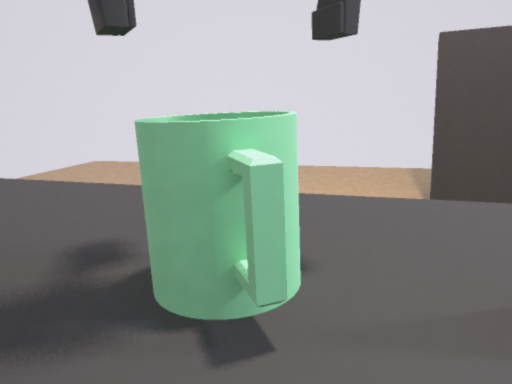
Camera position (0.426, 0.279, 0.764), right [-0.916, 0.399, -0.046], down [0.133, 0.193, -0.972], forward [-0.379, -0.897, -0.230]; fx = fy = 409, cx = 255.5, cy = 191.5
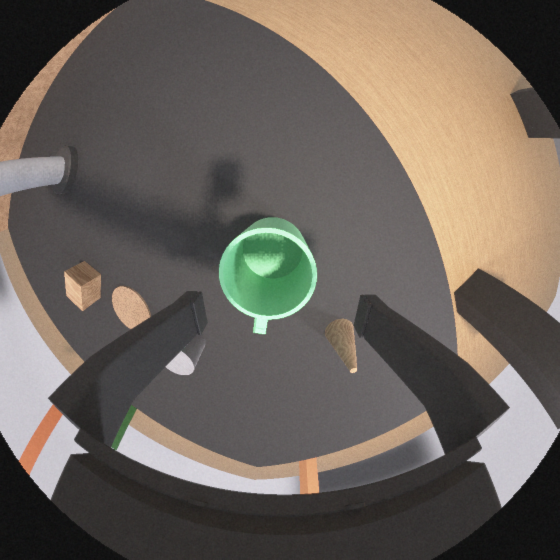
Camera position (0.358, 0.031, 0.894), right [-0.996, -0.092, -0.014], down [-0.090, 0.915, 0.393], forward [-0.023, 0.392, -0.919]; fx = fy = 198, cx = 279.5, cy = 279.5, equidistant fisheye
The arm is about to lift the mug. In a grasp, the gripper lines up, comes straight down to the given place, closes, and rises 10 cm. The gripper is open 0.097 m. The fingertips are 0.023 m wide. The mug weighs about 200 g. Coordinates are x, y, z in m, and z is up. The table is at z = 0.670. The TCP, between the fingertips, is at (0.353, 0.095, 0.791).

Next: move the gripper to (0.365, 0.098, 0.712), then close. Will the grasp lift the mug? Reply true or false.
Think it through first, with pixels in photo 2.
Open fingertips: (222, 268) and (318, 269)
Their height above the table: 0.042 m
Way in: clear.
The fingers overlap it by 0.044 m from their tips.
Width at the pads: 0.075 m
Once gripped, the pads press on it head-on.
Weight: about 200 g
Center of mass: (269, 264), 0.003 m horizontally from the middle of where it's gripped
The pads can hold that.
Answer: true

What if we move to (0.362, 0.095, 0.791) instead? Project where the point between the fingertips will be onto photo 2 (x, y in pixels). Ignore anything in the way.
(266, 309)

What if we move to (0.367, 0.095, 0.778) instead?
(261, 298)
